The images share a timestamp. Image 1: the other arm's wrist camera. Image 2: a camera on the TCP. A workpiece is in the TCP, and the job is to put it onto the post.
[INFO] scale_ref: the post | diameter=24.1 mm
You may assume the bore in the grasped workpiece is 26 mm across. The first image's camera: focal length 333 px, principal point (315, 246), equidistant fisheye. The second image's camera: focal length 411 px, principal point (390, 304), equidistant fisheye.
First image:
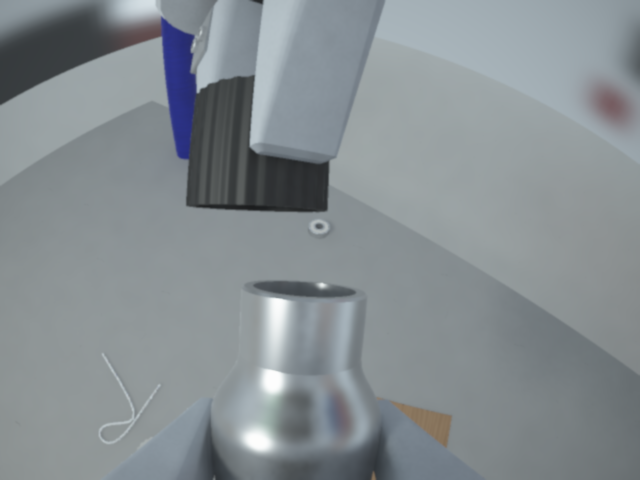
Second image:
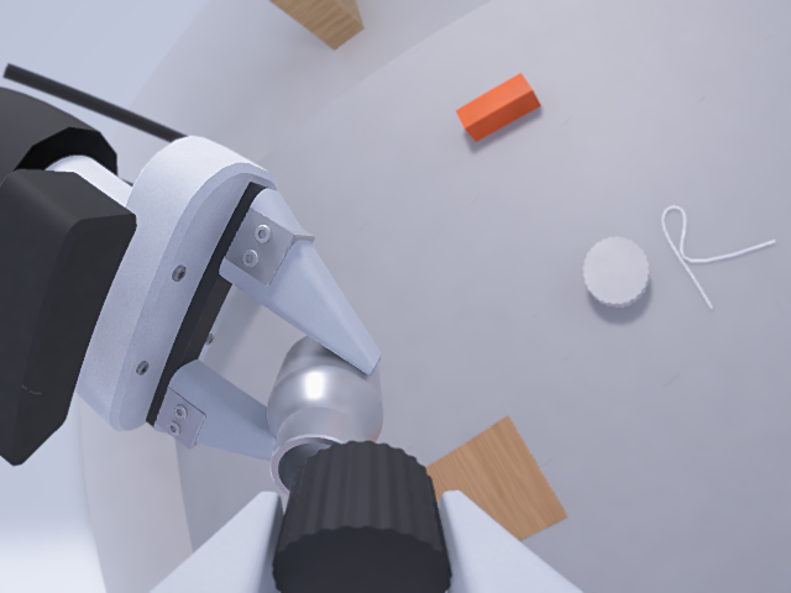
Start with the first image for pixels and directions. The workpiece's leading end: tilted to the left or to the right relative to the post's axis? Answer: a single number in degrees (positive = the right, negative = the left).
2
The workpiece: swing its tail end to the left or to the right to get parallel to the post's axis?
Right
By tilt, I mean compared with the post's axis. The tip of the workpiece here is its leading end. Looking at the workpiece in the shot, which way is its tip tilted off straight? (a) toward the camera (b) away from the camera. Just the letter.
b
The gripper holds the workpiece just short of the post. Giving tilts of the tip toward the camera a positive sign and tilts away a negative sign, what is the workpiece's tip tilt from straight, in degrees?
-3°
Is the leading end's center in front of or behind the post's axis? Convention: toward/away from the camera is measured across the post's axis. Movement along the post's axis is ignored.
Behind
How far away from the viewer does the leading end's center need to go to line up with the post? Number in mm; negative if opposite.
-6.9
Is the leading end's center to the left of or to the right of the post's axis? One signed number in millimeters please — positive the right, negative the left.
-10.7
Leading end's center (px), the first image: (256, 208)
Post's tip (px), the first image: (304, 288)
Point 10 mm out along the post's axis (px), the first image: (308, 235)
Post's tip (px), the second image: (317, 474)
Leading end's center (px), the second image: (363, 498)
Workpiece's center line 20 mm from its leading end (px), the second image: (361, 571)
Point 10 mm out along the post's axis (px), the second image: (314, 502)
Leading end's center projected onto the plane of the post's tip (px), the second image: (362, 454)
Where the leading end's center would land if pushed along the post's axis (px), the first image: (251, 280)
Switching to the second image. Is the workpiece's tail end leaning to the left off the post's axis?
Yes
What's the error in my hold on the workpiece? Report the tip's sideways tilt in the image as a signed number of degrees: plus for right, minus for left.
2°
